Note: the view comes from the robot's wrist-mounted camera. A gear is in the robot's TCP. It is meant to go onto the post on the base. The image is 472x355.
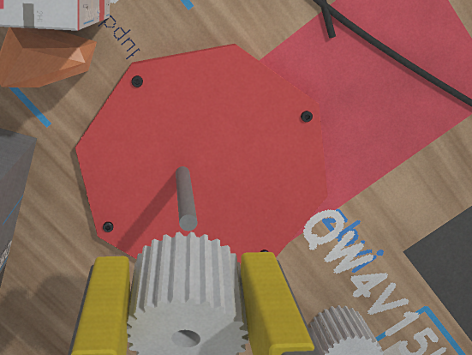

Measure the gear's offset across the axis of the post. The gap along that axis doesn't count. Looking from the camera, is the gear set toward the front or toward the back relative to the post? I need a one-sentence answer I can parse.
It is set toward the front.
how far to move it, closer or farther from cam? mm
farther, 2.7 mm
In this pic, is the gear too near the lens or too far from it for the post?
Too near
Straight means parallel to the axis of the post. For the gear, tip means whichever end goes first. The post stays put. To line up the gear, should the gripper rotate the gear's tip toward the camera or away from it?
Rotate the tip 14° away from the camera.
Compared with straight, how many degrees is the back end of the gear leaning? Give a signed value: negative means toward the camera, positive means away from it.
+14°
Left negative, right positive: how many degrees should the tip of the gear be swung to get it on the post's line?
-6°
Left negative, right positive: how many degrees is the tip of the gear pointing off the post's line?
6°
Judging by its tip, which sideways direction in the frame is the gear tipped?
Right
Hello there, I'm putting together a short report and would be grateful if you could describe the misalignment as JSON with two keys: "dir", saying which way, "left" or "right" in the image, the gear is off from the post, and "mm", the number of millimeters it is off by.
{"dir": "left", "mm": 1.9}
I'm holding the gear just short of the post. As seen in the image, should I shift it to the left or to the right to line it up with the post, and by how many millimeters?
To the right, 1.9 mm
